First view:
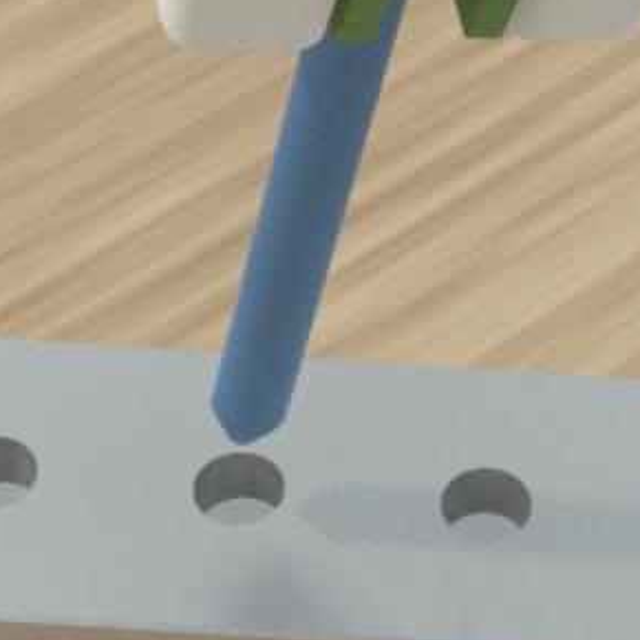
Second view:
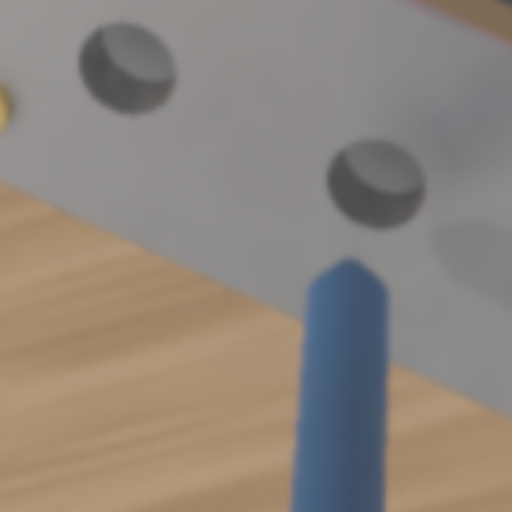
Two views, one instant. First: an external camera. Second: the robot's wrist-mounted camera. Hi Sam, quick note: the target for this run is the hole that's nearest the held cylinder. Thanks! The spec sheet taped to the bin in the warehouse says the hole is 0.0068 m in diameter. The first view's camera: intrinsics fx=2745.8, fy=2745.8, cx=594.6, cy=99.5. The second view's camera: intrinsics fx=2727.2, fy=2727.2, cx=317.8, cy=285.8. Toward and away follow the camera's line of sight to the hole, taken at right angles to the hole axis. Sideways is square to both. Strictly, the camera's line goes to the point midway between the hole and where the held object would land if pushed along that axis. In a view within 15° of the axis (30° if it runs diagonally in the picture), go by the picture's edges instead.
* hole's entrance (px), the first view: [239, 488]
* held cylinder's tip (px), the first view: [241, 432]
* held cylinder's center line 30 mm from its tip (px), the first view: [319, 148]
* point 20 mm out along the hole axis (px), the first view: [229, 306]
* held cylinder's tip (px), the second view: [349, 272]
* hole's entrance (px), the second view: [376, 184]
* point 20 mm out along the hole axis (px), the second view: [310, 335]
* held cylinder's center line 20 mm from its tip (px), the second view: [339, 466]
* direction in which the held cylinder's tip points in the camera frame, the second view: [0.04, -0.57, 0.82]
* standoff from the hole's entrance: 8.7 mm
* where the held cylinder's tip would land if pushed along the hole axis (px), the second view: [376, 209]
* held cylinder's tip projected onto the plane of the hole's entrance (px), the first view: [245, 508]

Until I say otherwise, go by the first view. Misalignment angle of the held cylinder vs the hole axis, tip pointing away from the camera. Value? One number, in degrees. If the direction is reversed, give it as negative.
3

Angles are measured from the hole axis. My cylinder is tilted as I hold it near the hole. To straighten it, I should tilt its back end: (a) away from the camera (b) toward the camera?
a

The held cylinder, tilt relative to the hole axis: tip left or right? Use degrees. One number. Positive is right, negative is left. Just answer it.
-11

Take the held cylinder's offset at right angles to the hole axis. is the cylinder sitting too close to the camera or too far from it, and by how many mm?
too close to the camera, 1.8 mm

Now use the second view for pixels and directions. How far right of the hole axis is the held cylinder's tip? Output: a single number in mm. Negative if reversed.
0.7

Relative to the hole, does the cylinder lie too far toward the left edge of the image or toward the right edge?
It lies too far toward the right edge.
